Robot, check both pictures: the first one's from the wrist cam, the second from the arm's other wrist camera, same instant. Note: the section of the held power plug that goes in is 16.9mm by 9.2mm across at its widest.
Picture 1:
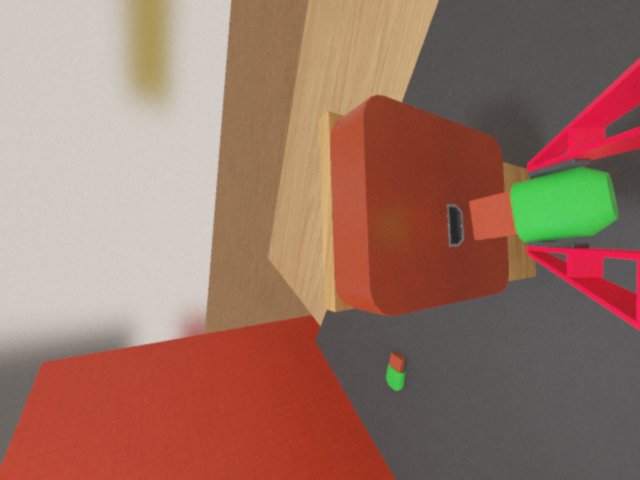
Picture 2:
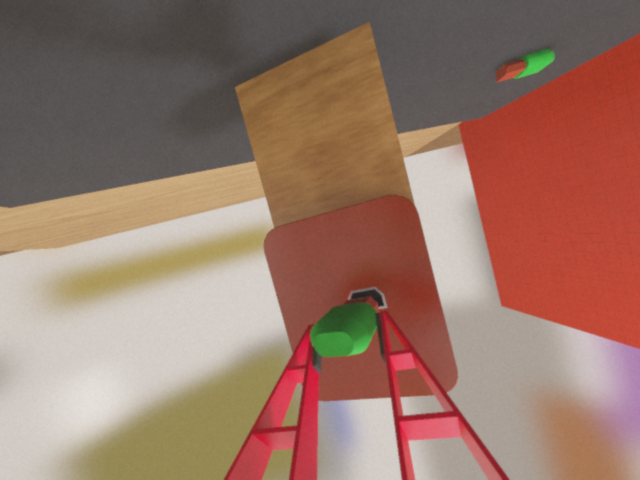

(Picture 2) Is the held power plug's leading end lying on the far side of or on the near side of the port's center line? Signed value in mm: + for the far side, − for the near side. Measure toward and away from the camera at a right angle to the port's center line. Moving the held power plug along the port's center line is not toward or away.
0.6

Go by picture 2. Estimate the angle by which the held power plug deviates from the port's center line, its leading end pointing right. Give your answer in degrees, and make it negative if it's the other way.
6
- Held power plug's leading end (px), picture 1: (476, 220)
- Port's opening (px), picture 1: (455, 225)
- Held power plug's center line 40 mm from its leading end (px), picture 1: (604, 197)
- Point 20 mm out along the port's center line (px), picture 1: (502, 220)
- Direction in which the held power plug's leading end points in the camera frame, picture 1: [-0.57, 0.14, 0.81]
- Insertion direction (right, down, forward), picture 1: [-0.53, 0.05, 0.85]
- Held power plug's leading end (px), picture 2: (361, 306)
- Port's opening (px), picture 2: (365, 299)
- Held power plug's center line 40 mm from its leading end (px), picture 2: (334, 342)
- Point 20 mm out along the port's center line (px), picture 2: (360, 314)
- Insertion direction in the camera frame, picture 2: [0.28, -0.13, 0.95]
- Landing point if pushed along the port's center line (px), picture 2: (363, 300)
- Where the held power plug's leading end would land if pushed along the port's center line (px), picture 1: (455, 223)
